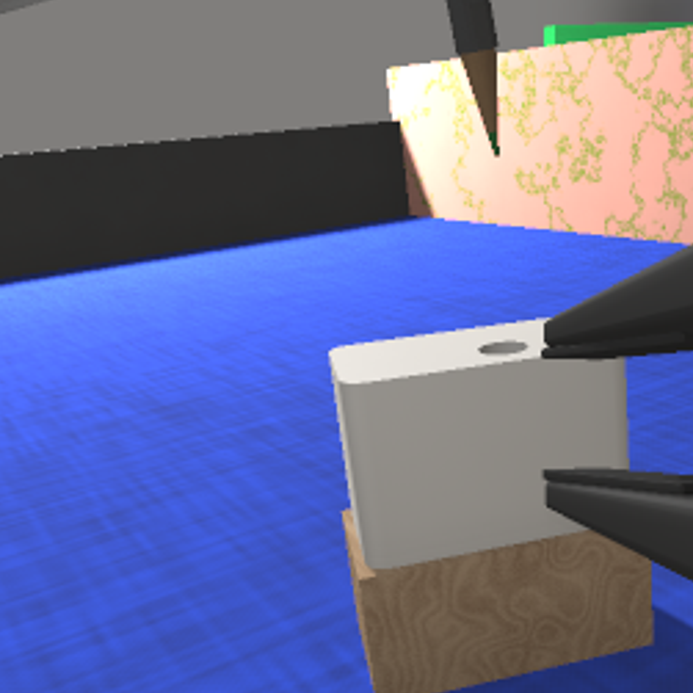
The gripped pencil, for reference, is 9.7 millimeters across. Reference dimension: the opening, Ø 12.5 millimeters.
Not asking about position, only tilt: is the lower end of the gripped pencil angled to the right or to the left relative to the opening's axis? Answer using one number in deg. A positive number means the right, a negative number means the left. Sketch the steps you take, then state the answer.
Lower end at (497, 156)
30 mm back along its center line: (471, 18)
If it were straight, that would be at (486, 16)
The difference has a component of 14.7 px to the left
At about 4.54 px/mm, that's 14.7 / 4.54 = 3.2 mm
Its top leans asin(3.2 / 30) = 6° that way, so its lower end points to the right
Final answer: 6
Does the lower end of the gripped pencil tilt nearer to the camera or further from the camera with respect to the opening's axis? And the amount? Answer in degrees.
Further, 6°
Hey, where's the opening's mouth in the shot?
(503, 348)
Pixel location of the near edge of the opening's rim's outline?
(503, 354)
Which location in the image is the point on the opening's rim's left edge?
(478, 350)
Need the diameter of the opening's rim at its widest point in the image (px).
50 px
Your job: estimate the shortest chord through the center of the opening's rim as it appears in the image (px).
13 px
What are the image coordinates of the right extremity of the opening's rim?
(528, 346)
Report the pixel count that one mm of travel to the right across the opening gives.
4.1
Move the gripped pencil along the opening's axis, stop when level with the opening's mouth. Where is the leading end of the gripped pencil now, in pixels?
(511, 344)
